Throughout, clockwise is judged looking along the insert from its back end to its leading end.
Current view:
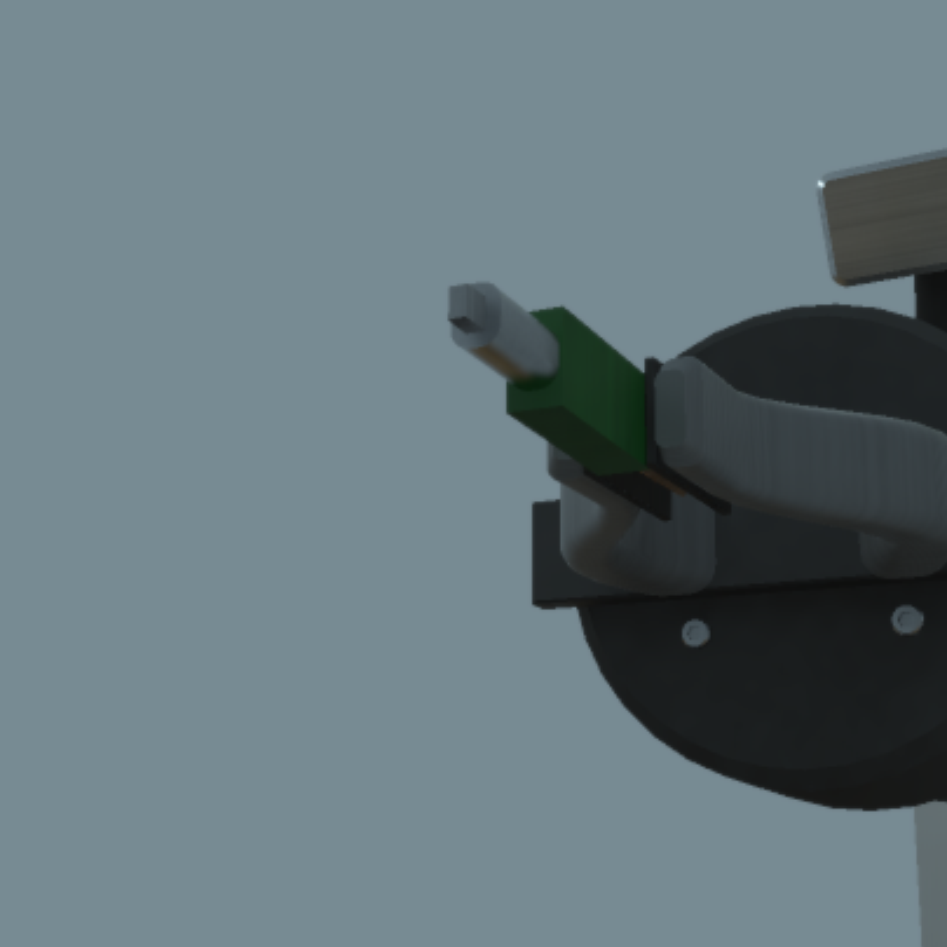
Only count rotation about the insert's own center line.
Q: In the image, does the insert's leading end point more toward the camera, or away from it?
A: toward
